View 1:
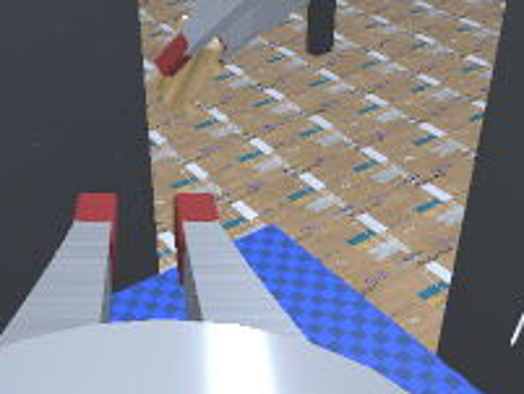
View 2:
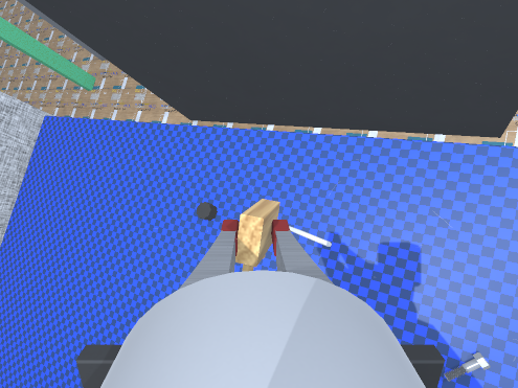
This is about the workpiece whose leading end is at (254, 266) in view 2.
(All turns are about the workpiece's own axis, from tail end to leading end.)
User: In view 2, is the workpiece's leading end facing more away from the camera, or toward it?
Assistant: Away
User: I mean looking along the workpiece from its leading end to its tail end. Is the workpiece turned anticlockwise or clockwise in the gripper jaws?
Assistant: Anticlockwise
